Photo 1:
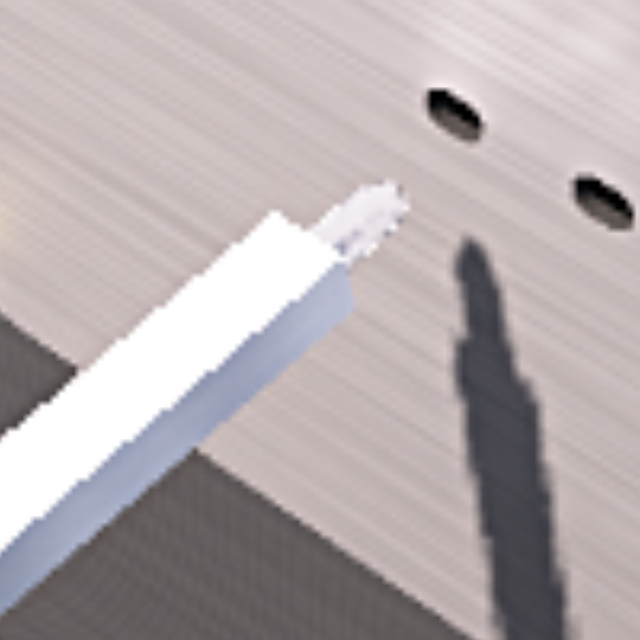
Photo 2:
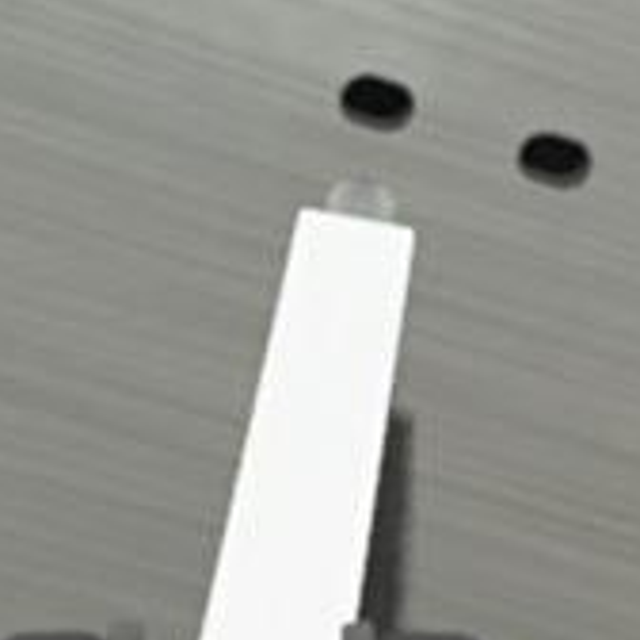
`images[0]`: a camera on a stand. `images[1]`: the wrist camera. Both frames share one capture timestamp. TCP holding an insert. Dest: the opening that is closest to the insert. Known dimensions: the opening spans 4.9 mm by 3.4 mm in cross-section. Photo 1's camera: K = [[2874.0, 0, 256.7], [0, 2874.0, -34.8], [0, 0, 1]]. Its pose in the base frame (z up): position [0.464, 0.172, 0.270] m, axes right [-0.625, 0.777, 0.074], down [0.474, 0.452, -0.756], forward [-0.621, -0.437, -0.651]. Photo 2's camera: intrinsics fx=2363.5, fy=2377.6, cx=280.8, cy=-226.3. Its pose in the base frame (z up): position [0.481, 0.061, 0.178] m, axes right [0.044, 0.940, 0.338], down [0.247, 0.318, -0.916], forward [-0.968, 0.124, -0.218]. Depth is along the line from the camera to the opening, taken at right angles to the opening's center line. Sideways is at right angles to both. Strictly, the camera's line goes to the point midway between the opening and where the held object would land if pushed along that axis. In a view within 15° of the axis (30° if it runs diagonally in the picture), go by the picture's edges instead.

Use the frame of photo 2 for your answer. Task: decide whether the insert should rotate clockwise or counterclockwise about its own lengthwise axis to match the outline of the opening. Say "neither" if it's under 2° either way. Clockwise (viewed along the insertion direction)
Clockwise

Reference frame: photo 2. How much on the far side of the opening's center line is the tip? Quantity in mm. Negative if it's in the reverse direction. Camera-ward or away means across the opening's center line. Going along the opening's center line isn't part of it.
+2.9

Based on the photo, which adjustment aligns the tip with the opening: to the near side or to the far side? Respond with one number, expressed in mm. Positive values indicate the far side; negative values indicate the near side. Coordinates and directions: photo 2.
-2.9

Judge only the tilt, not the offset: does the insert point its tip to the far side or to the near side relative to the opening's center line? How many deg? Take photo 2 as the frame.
Near side, 6°

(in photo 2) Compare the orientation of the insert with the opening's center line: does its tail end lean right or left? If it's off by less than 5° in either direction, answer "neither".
Left

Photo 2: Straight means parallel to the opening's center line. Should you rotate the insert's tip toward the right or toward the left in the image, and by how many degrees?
Toward the left, 12°
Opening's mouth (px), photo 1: [453, 115]
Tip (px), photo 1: [397, 192]
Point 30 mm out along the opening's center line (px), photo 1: [196, 339]
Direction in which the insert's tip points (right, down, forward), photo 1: [0.72, -0.56, 0.42]
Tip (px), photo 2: [365, 184]
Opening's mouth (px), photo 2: [377, 103]
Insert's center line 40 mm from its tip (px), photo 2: [285, 602]
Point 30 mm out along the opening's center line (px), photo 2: [420, 303]
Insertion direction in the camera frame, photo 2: [-0.04, -0.25, 0.97]
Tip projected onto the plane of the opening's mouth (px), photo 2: [357, 147]
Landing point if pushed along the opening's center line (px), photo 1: [446, 148]

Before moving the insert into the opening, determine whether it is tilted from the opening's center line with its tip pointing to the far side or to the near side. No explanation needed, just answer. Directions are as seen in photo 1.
Near side
